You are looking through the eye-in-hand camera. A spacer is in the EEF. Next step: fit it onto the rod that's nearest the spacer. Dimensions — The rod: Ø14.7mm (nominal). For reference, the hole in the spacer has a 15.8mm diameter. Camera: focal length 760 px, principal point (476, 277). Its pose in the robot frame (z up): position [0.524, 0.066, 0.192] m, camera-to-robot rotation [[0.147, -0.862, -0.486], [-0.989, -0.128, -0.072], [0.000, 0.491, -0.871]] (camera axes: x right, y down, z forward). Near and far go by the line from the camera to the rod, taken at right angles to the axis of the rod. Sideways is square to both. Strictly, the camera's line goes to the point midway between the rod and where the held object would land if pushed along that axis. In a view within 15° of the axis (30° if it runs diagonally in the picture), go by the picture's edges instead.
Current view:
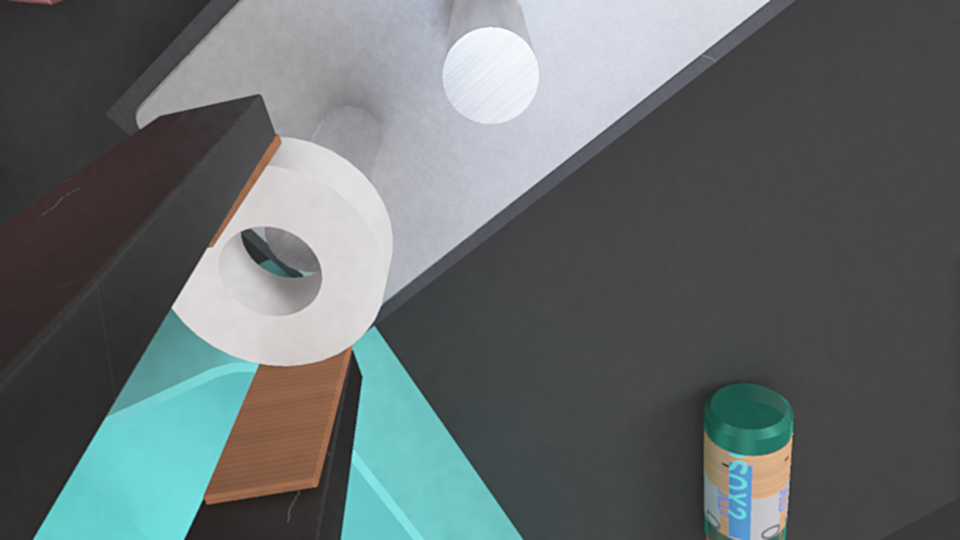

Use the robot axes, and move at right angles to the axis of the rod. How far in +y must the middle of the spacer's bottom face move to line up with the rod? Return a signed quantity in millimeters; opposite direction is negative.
-2.9

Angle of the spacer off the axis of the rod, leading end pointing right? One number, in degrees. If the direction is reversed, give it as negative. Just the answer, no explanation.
0

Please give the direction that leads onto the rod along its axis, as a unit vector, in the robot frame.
[0.00, 0.00, -1.00]

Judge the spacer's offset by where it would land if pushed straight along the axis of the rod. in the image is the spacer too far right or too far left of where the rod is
too far left

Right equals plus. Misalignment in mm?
-2.8 mm

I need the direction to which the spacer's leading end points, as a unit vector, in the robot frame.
[0.00, 0.00, -1.00]

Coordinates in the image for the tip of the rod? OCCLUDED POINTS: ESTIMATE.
(308, 234)

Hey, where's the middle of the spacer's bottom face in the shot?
(288, 236)

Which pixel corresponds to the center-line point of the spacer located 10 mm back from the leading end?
(274, 265)

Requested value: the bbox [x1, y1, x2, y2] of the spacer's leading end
[181, 136, 392, 324]

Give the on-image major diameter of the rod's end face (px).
88 px

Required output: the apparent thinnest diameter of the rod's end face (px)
75 px

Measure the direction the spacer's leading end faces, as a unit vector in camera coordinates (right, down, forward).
[0.00, -0.49, 0.87]

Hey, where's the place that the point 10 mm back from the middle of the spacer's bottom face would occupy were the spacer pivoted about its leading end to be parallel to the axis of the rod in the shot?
(274, 265)

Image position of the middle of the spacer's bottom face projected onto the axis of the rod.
(305, 239)

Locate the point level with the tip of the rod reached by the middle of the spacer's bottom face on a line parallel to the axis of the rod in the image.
(290, 231)
